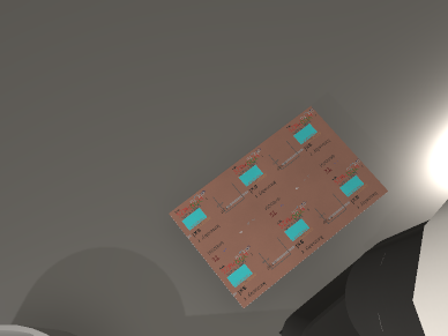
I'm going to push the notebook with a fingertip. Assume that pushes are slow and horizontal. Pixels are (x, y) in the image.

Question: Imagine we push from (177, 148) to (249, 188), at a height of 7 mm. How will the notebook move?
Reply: It slides along with almost no turn.
